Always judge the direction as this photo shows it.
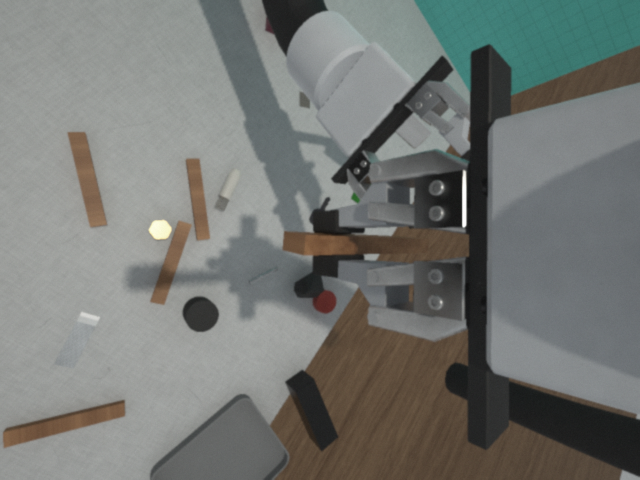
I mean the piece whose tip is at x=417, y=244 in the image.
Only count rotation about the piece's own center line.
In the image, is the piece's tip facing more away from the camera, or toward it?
Away
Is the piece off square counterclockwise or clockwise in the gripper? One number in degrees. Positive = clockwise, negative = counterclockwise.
7
